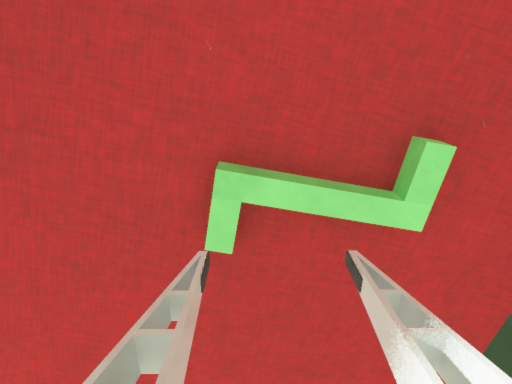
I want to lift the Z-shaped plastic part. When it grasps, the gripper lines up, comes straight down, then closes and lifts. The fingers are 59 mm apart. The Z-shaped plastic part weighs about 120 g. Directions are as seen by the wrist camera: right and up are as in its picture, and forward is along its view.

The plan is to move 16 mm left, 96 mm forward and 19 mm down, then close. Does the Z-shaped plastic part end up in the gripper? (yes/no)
no
